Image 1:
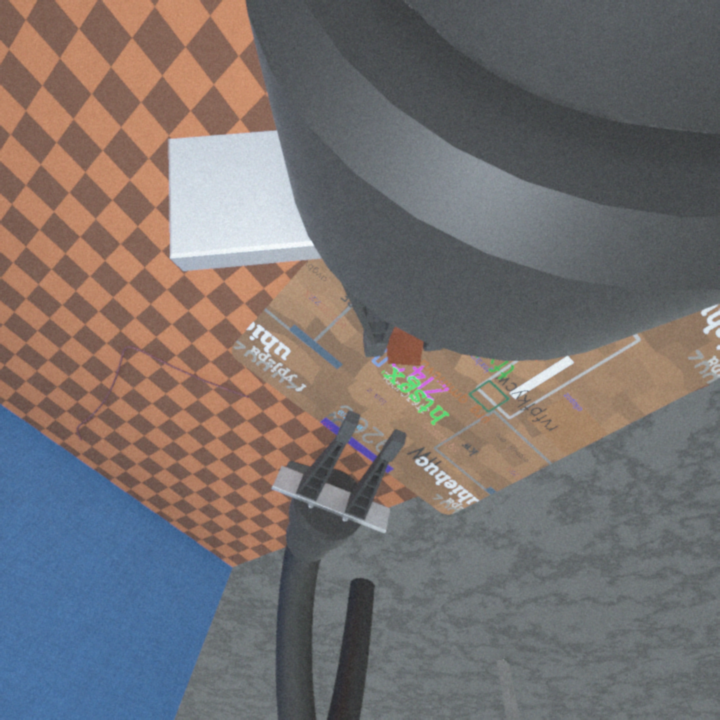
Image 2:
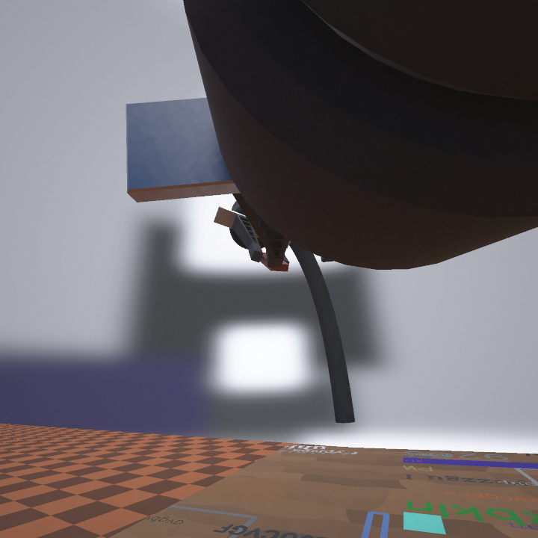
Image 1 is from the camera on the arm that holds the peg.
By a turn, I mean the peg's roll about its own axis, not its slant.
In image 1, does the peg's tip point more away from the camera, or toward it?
away
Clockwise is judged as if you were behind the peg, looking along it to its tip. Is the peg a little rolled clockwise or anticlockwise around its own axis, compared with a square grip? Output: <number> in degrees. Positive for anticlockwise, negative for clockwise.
-13
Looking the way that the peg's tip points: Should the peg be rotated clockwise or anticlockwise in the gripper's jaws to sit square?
anticlockwise
